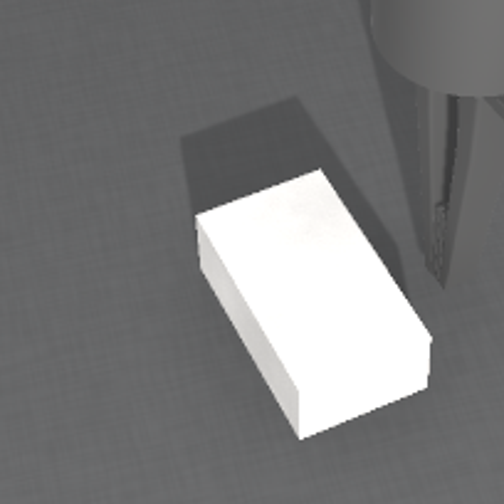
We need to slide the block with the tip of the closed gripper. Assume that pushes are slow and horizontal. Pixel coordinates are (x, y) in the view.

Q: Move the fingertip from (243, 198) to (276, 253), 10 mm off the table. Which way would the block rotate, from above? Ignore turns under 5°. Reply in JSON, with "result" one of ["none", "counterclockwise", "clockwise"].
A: {"result": "none"}
